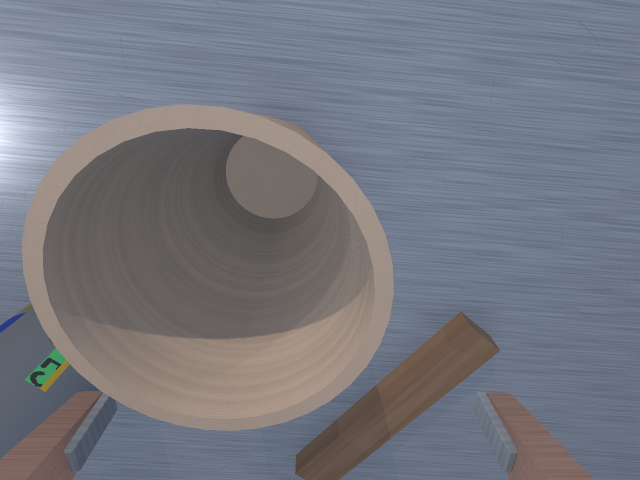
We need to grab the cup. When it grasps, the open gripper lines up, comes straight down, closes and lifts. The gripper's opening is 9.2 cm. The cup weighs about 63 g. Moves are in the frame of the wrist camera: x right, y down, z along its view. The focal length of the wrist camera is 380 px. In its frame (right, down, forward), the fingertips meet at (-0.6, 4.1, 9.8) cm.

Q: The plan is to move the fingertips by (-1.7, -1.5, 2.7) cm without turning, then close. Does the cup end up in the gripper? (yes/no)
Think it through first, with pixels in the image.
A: Open fingertips: (109, 318) and (390, 320)
Their height above the table: 6.3 cm
Way in: clear.
The fingers overlap it by 4.5 cm from their tips.
They only catch its edge, so the first finger pushes it aside.
Answer: no
